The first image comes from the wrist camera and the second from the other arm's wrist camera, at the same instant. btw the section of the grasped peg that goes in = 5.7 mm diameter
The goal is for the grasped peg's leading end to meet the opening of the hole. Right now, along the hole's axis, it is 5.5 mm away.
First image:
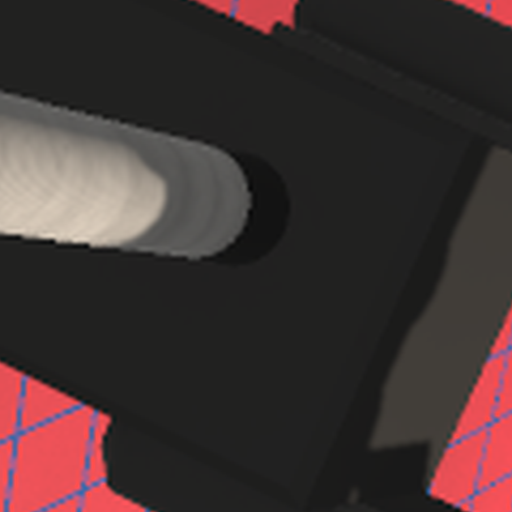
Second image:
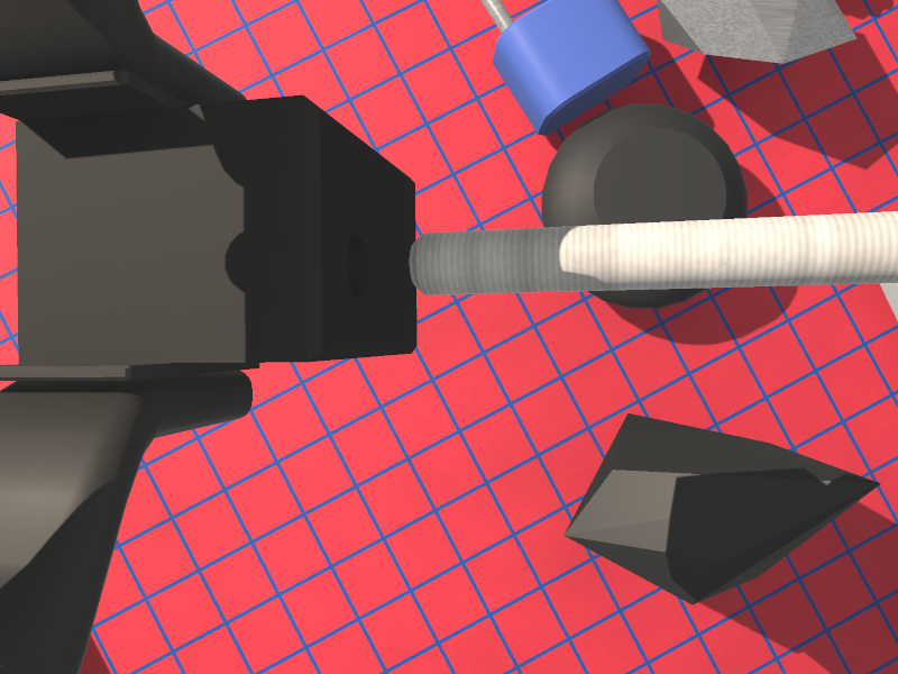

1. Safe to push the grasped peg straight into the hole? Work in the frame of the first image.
Yes. It's lined up and straight, so slide it straight in.
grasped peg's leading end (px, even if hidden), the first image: (200, 201)
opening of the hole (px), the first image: (234, 208)
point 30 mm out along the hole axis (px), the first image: (12, 165)
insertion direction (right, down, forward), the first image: [0.20, 0.00, 0.98]
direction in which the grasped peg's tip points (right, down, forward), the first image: [0.20, 0.00, 0.98]
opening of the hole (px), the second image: (358, 266)
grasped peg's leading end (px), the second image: (414, 264)
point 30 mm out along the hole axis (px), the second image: (695, 254)
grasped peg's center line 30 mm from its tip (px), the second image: (765, 252)
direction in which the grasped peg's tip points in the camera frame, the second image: [-0.98, 0.01, 0.22]
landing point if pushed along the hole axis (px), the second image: (358, 266)
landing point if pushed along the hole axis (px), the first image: (234, 208)
